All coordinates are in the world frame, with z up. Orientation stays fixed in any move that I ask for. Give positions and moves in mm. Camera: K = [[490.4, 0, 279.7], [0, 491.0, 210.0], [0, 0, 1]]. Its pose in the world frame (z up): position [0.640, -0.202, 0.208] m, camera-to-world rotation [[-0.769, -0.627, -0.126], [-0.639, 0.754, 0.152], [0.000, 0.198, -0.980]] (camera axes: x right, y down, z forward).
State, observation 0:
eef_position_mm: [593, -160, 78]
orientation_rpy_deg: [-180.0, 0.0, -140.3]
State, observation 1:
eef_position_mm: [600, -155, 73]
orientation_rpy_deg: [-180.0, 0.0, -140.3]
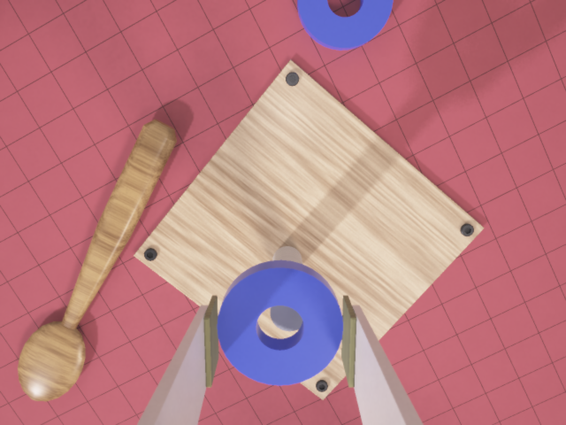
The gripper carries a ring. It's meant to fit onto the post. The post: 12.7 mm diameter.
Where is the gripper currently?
[600, -155, 73]
